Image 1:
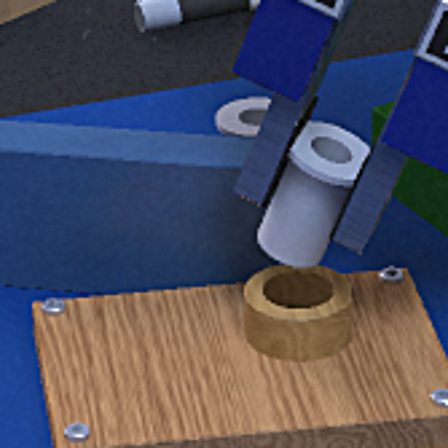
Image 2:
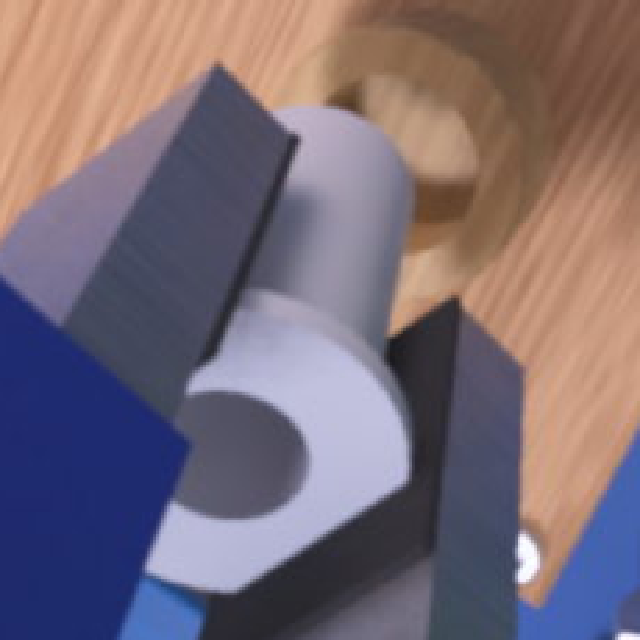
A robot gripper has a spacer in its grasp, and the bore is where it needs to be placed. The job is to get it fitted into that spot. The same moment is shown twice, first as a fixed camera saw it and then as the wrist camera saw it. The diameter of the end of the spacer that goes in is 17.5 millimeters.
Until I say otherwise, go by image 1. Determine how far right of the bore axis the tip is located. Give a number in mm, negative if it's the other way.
-2.1
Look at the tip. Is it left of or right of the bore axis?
Left
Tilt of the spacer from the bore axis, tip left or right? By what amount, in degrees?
Left, 20°
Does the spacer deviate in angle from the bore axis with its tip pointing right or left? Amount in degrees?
Left, 20°
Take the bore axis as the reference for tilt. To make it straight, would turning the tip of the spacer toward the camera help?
Yes
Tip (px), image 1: (289, 245)
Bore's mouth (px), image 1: (298, 290)
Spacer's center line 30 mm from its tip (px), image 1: (330, 152)
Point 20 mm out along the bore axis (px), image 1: (298, 222)
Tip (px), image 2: (316, 191)
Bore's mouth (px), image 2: (389, 166)
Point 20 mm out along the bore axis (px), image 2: (301, 231)
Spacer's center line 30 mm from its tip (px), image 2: (229, 446)
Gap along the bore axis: 13.3 mm
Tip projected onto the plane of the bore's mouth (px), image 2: (372, 152)
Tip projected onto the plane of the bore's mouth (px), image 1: (290, 290)
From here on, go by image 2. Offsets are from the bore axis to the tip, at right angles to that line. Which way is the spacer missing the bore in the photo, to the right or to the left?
It's missing it to the left.
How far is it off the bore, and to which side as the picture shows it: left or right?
1.7 mm to the left
